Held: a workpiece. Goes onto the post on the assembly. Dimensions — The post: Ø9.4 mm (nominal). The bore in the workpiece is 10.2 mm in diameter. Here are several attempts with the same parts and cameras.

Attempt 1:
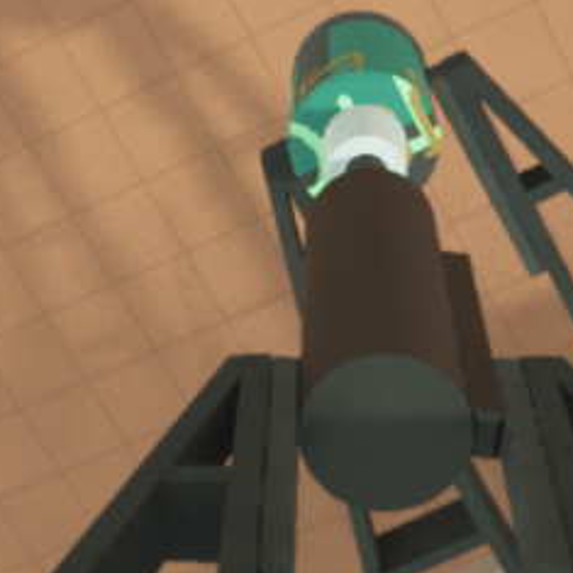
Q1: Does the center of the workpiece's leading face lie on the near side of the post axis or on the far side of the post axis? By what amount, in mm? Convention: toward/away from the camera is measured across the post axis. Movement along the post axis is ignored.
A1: 0.0 mm
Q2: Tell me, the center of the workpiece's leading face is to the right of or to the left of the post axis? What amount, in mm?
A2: 0.0 mm
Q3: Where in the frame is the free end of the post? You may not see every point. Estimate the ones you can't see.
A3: [368, 195]
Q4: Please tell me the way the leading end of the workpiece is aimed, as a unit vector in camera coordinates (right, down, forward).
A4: [0.02, -0.28, 0.96]

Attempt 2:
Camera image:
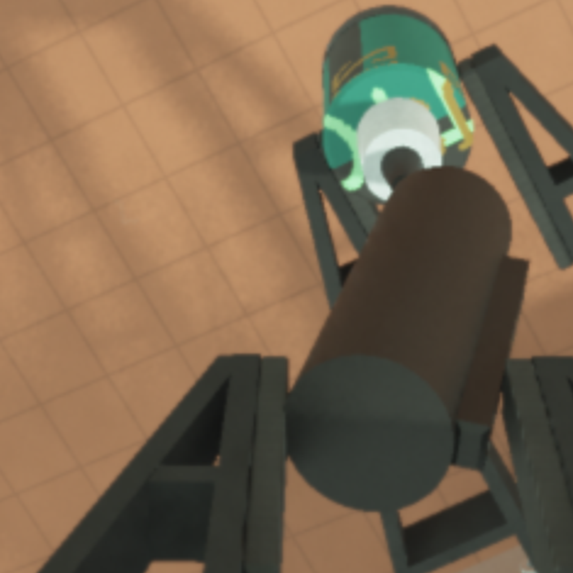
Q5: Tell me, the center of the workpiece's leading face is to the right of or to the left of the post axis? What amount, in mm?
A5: right, 3.5 mm
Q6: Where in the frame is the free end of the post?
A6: [404, 187]
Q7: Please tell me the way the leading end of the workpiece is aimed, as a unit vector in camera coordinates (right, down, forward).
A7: [0.23, -0.29, 0.93]

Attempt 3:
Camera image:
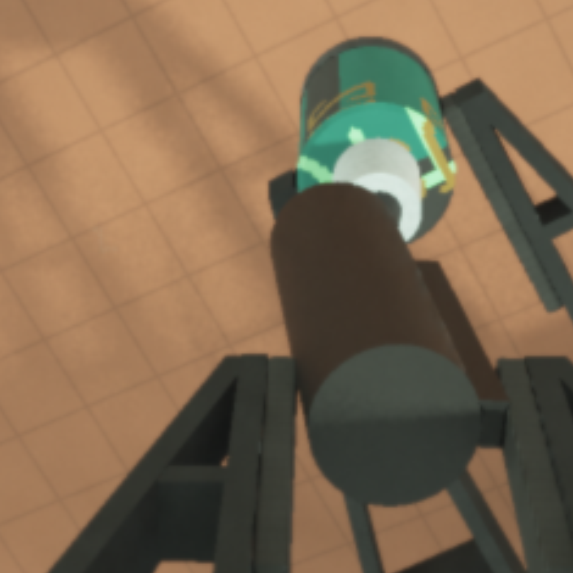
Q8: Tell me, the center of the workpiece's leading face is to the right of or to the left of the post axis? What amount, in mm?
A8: left, 4.6 mm
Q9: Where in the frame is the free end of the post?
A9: [381, 236]
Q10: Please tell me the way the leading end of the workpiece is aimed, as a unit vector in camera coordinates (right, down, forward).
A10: [-0.08, -0.24, 0.97]

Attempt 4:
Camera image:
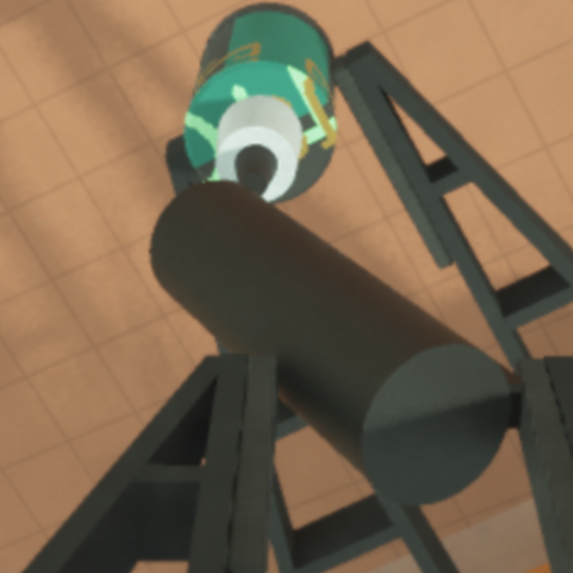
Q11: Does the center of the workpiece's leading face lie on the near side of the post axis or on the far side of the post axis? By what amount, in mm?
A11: far side, 2.1 mm
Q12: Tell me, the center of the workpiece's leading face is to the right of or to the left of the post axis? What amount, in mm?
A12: left, 3.3 mm
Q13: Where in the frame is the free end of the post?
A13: [253, 186]
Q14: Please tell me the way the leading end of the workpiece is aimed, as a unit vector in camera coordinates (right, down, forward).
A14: [-0.44, -0.25, 0.86]

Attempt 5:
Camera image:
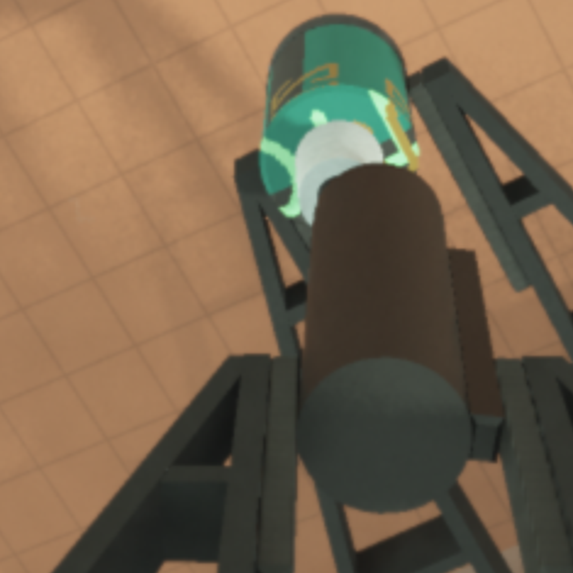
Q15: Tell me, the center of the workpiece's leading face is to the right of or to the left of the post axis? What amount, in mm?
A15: right, 3.7 mm
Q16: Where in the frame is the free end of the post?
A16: [340, 222]
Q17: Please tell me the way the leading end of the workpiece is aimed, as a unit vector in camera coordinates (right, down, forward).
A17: [0.04, -0.30, 0.95]

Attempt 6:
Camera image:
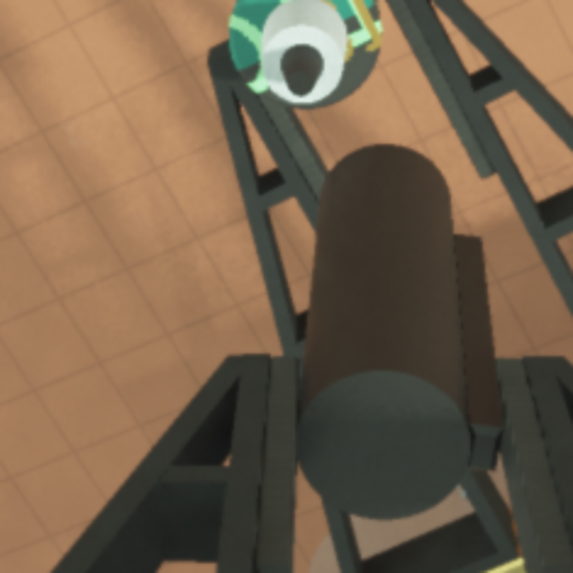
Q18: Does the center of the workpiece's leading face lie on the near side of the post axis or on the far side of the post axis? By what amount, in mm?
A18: far side, 8.5 mm
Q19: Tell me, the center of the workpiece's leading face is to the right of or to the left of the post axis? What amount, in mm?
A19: right, 8.5 mm
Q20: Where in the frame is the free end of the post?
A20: [300, 83]
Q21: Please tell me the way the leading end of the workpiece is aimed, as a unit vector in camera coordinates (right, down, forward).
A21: [0.06, -0.37, 0.93]

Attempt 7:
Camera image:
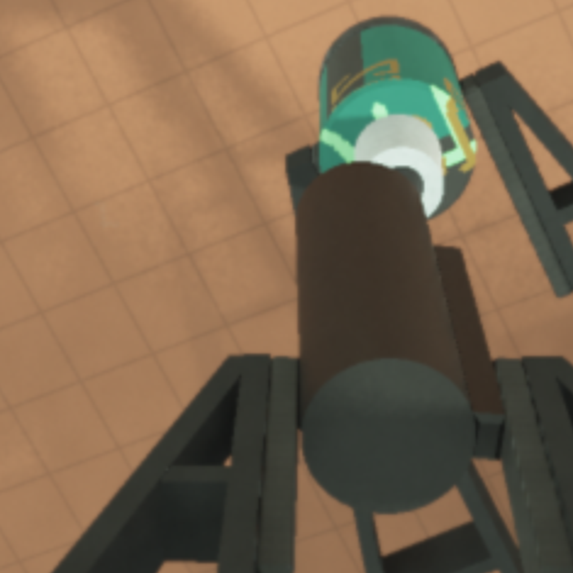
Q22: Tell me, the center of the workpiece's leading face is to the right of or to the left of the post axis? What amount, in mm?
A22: left, 4.4 mm
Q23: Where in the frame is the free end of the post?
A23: [404, 209]
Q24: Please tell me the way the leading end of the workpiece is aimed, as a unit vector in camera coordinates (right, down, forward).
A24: [-0.01, -0.31, 0.95]

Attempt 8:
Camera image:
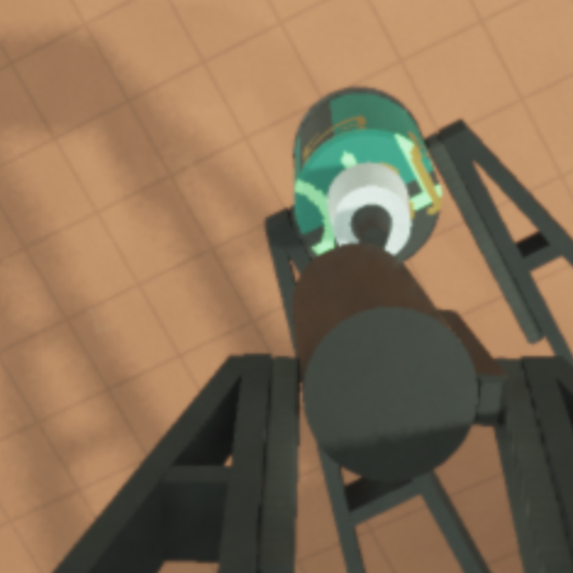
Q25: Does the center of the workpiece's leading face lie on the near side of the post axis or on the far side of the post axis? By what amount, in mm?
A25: far side, 2.9 mm
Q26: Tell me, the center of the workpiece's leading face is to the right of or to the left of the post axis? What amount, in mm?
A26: left, 2.8 mm
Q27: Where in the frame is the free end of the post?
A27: [374, 240]
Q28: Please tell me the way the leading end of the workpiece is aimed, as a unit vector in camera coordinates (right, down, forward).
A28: [-0.02, -0.03, 1.00]
